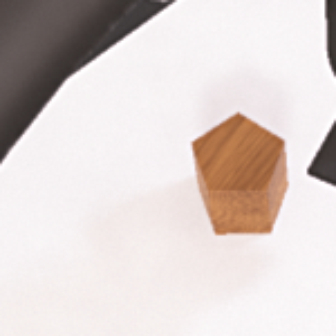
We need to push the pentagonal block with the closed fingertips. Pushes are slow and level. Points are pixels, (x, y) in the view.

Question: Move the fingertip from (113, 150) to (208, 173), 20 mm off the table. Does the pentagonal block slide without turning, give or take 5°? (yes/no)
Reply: yes

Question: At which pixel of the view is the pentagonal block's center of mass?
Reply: (240, 177)

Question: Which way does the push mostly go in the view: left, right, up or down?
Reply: right
